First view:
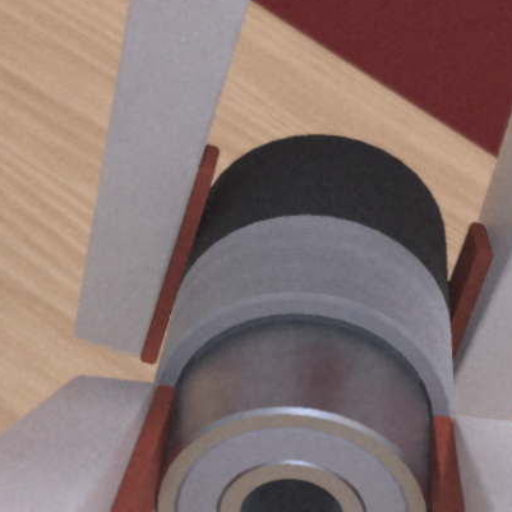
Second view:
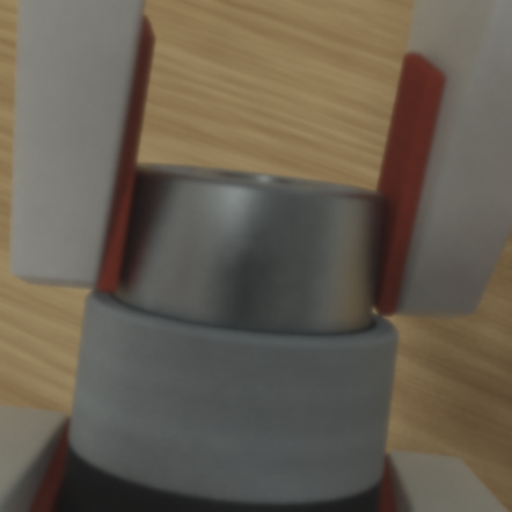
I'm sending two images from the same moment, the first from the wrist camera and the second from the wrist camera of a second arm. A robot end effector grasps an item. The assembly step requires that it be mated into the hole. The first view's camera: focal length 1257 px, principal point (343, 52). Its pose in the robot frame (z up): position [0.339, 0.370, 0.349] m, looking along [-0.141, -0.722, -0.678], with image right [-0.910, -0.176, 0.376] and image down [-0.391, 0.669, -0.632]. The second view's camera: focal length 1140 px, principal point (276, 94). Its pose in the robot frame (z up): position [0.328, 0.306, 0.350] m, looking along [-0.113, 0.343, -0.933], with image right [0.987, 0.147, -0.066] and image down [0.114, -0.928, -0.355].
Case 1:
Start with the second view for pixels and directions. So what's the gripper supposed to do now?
It's lined up and straight, so push it straight in.
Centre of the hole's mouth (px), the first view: (301, 420)
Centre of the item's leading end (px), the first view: (302, 422)
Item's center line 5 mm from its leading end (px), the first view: (297, 471)
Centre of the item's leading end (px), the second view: (242, 304)
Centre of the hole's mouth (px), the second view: (243, 307)
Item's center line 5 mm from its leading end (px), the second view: (250, 237)
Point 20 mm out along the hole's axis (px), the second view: (275, 41)
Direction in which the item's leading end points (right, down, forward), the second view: [-0.12, 0.99, -0.03]
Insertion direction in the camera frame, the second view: [-0.12, 0.99, -0.03]
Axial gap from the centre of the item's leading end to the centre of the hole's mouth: 0.2 mm
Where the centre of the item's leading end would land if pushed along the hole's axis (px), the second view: (242, 306)
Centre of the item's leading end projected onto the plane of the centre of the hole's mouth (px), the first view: (302, 421)

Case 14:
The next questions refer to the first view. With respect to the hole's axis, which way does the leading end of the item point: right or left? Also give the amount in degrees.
0.0°
